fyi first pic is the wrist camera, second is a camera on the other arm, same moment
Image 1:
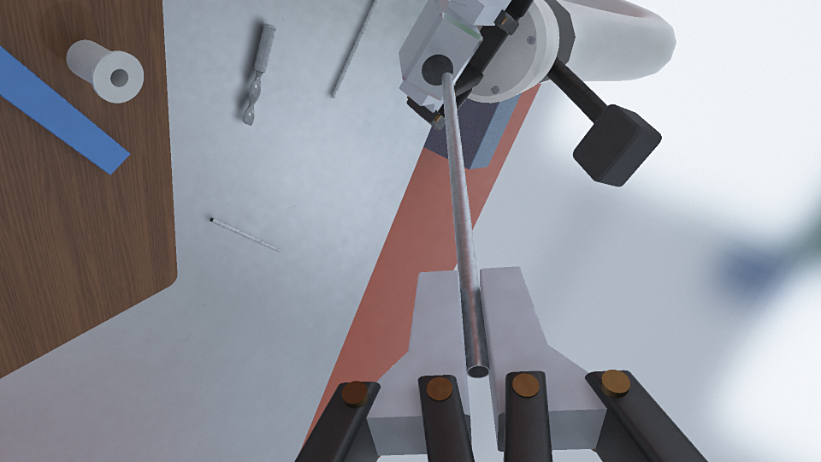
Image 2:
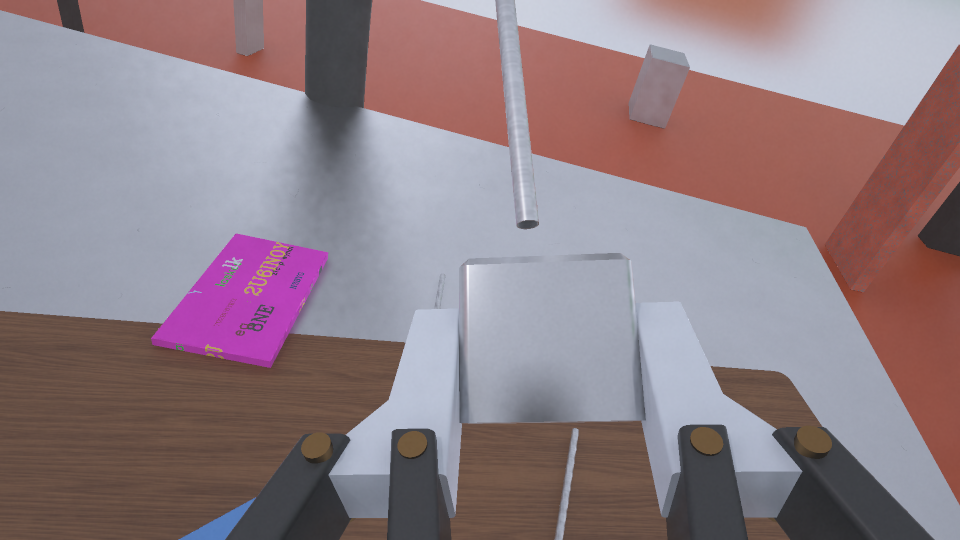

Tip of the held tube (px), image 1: x=447, y=77
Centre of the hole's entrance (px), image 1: x=437, y=70
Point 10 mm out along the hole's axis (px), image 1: x=440, y=79
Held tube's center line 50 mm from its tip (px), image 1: x=453, y=139
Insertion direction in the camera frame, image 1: [-0.07, -0.65, 0.76]
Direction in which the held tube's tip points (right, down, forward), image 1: [0.01, -0.66, 0.75]
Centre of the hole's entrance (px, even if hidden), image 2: x=521, y=268
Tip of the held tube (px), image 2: x=527, y=224
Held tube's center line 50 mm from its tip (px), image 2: x=508, y=33
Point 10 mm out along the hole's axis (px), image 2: x=519, y=223
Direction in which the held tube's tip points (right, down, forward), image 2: [0.06, 0.94, -0.34]
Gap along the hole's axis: 8.8 mm
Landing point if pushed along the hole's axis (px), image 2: x=529, y=265
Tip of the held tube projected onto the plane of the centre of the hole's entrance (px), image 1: x=444, y=69
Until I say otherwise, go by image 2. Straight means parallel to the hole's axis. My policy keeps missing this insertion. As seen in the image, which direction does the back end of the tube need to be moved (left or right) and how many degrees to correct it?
Right, 3 degrees
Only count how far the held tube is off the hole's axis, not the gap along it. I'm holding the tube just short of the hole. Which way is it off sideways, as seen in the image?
Right.
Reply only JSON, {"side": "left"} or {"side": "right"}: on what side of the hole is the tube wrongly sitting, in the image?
{"side": "right"}
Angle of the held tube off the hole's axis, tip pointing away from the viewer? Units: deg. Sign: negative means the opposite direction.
-4
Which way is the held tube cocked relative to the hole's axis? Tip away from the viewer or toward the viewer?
Toward
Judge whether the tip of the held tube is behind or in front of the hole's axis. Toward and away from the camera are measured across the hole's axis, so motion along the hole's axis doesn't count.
In front
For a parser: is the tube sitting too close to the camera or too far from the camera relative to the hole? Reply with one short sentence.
It is too close to the camera.
